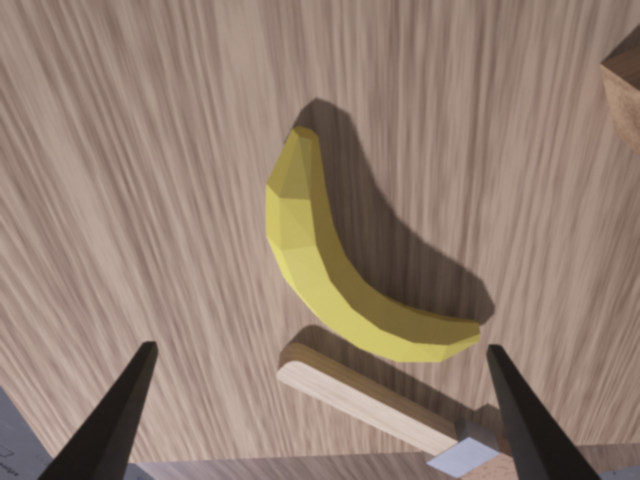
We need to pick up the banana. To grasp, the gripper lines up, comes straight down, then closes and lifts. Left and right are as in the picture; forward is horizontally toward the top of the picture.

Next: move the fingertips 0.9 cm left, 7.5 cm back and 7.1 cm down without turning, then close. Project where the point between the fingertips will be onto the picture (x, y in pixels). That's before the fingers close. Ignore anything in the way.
[304, 340]

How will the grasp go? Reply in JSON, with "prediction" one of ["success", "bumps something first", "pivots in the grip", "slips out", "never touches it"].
{"prediction": "bumps something first"}

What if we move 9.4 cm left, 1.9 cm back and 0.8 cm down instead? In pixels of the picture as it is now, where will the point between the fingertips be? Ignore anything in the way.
[23, 365]

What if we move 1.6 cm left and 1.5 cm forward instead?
[263, 308]

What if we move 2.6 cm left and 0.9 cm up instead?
[223, 371]

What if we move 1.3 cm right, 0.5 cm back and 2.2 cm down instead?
[363, 306]

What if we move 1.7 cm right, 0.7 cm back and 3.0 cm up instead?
[392, 460]

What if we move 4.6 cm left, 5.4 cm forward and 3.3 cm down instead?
[154, 115]

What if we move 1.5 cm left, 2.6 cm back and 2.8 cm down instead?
[280, 338]

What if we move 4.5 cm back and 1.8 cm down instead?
[322, 393]
